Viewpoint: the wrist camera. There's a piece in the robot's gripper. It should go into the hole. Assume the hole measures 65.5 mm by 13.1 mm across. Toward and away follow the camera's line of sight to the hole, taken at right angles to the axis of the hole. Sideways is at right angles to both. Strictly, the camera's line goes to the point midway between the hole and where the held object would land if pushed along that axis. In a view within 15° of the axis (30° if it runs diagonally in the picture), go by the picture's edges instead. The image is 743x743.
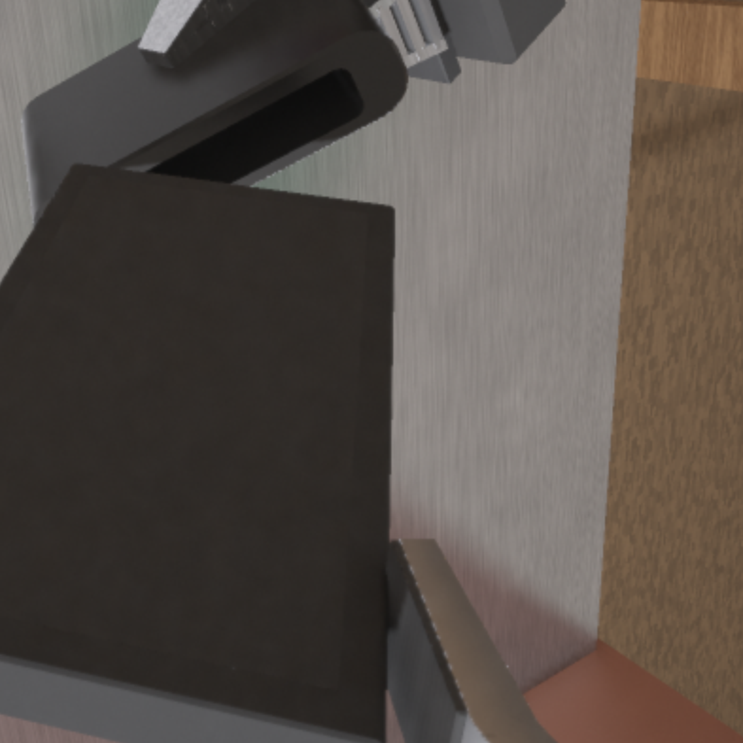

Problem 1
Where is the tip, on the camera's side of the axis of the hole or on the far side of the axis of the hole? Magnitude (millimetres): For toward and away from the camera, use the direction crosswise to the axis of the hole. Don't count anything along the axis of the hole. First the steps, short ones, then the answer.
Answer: Tip at [226, 205], hole at [213, 164]
Gap along the axis ≈ 19.0 mm
Pushed straight in, it lands at [207, 154]
Its miss has a component of 11.4 px towards the camera
Scale that way ≈ 3.98 px/mm
Offset = 11.4 / 3.98 = 2.9 mm
=> 2.9 mm to the camera's side

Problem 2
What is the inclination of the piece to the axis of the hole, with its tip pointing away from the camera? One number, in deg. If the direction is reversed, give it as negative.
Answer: 13

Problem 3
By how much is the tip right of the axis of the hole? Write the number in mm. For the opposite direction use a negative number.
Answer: -0.5

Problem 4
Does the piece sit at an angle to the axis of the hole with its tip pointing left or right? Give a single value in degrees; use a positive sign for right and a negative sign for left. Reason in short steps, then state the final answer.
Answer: Tip at [226, 205]
50 mm back along its center line: [180, 358]
If it were straight, that would be at [295, 386]
The difference has a component of 96.0 px left
At about 6.48 px/mm, that's 96.0 / 6.48 = 14.8 mm
Its back end leans asin(14.8 / 50) = 17° that way, so its tip points right
=> 17

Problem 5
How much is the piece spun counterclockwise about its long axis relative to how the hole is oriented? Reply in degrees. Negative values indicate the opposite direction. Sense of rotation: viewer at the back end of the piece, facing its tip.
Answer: -30

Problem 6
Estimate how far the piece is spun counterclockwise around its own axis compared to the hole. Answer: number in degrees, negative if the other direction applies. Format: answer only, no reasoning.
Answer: -30
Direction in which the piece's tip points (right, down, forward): [0.23, -0.53, 0.82]
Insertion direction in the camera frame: [-0.13, -0.62, 0.78]
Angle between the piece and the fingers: 16°
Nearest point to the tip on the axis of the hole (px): [233, 215]
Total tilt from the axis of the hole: 21°
